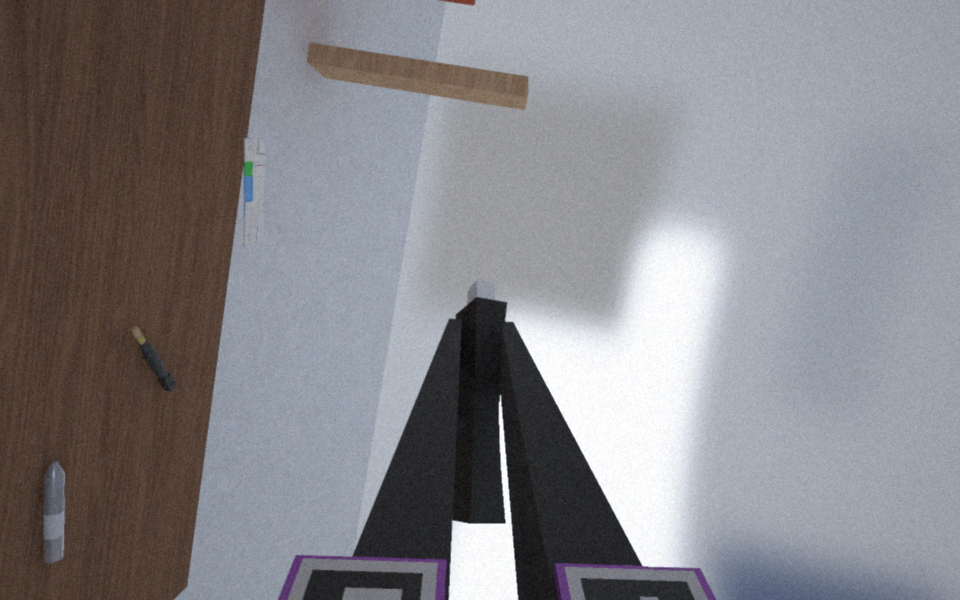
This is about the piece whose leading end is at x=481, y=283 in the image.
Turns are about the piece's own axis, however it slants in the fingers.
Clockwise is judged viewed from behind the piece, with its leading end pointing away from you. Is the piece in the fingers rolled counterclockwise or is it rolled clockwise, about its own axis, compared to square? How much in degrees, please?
20° clockwise
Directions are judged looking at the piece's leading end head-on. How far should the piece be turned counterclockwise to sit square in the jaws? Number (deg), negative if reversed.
-20
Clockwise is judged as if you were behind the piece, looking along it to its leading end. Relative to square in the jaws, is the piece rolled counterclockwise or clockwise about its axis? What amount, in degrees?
20° clockwise
